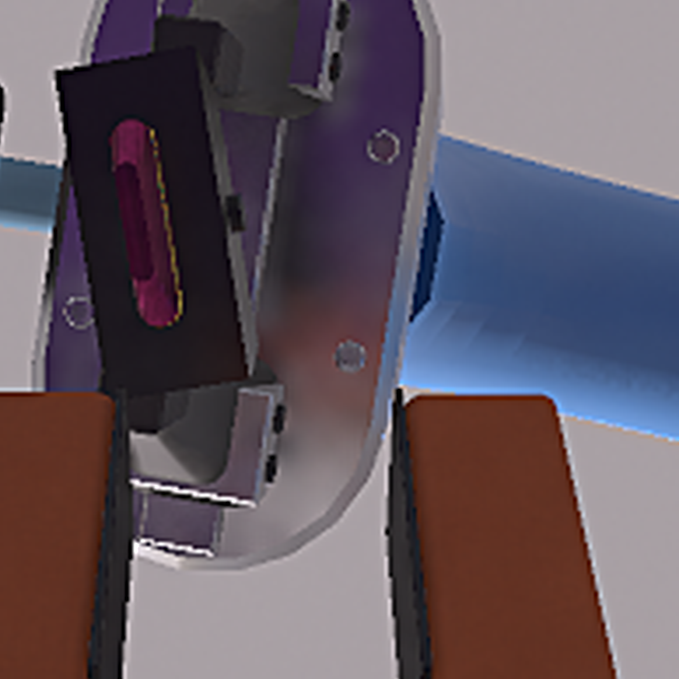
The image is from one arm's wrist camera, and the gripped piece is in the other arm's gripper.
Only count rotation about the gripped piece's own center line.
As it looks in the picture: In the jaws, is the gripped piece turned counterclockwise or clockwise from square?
Counterclockwise
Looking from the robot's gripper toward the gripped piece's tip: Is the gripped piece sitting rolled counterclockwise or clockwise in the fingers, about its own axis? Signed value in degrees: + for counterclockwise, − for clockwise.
-19
